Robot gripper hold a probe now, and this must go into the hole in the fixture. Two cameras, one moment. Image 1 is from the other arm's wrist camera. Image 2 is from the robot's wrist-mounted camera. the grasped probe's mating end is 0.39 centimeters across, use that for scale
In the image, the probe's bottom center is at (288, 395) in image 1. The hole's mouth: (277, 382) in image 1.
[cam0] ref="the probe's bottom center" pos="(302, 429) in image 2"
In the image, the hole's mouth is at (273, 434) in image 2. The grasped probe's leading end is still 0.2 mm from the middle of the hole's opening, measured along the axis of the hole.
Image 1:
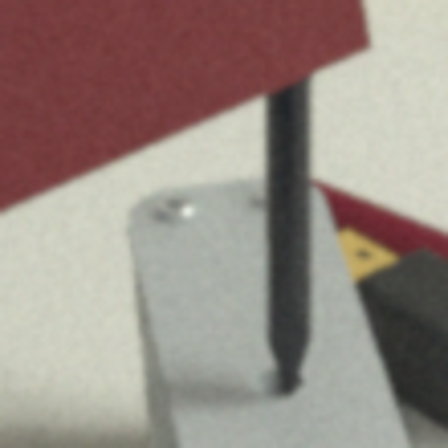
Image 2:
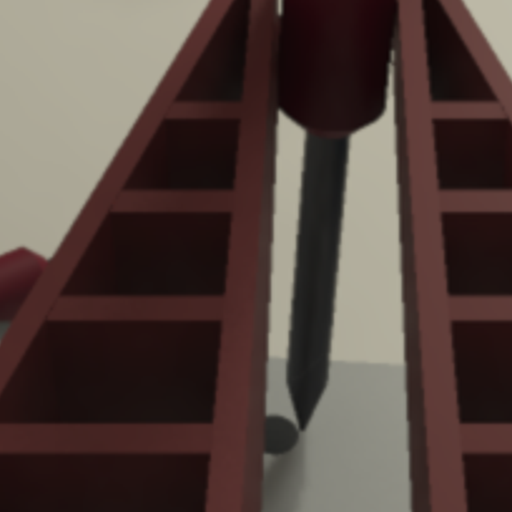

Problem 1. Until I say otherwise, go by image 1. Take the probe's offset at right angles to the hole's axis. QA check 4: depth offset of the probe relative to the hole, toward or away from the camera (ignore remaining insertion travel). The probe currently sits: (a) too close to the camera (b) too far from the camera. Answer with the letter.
a
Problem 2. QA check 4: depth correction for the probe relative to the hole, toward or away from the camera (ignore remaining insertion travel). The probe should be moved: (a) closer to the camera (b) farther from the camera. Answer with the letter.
b
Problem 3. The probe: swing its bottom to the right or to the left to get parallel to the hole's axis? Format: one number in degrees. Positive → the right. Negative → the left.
3
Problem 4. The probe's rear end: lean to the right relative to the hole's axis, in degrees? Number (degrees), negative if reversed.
3
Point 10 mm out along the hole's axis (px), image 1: (270, 284)
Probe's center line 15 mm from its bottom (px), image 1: (288, 245)
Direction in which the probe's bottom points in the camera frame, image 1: [0.01, 0.76, 0.65]
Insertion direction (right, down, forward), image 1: [0.06, 0.76, 0.65]
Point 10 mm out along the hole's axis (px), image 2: (279, 352)
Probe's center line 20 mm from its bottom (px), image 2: (317, 252)
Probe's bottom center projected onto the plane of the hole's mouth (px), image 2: (302, 430)
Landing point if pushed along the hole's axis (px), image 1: (289, 397)
